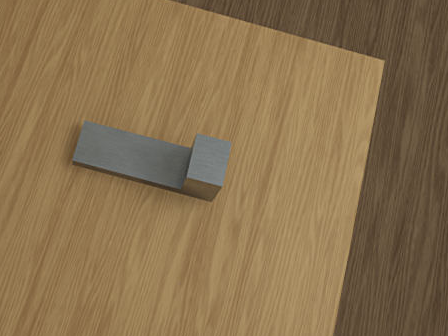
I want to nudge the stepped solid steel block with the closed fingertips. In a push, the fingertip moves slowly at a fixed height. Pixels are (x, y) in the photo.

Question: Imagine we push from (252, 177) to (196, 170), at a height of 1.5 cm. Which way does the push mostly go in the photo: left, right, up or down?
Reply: left

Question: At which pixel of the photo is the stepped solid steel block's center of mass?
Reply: (169, 162)

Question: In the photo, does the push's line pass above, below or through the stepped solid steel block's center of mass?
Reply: Through it

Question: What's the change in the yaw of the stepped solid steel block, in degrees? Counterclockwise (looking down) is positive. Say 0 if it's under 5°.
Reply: 0
